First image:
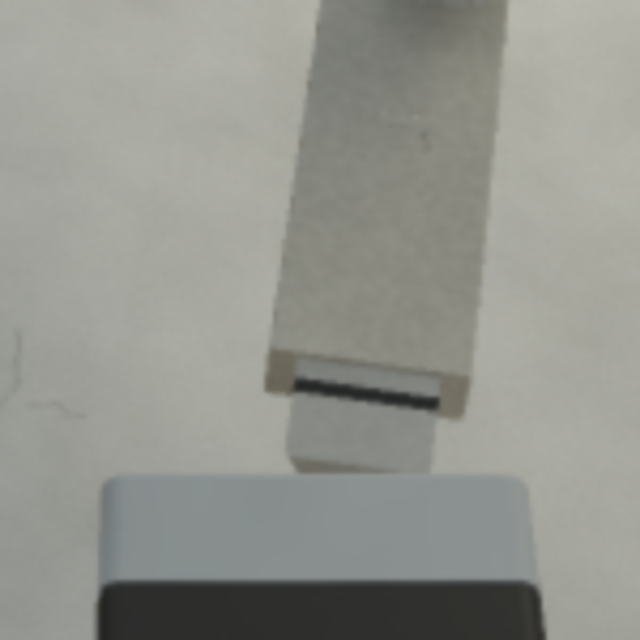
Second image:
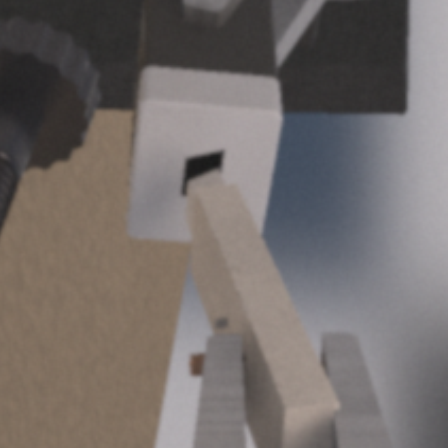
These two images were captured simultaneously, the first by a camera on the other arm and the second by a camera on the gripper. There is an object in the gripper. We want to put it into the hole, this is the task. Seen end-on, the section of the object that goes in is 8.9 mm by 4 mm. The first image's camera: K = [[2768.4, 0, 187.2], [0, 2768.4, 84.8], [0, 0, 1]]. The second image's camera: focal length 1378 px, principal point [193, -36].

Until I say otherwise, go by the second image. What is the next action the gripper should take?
Tilt the object's tail end 13° left and 7° away from the camera, pivoting on its tip. Twist it 3° clockwise, as seen from its tail end. Shift the object 3.0 mm away from the camera. Then slide it straight in.
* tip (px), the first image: [354, 481]
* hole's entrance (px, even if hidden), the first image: [310, 576]
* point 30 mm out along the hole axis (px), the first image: [295, 220]
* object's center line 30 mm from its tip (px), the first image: [403, 88]
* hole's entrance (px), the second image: [201, 178]
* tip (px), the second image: [201, 198]
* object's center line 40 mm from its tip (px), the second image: [289, 410]
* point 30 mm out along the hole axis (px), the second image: [202, 345]
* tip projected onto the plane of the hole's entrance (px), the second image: [201, 160]
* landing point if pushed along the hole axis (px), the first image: [360, 580]
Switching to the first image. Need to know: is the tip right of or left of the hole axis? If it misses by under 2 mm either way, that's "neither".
right
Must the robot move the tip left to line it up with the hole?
yes
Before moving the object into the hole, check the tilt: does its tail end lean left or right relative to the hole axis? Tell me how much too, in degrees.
right, 9°
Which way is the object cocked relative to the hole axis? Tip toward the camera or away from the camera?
away
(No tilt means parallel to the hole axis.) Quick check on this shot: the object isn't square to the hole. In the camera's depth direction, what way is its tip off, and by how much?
Away from the camera, 12°
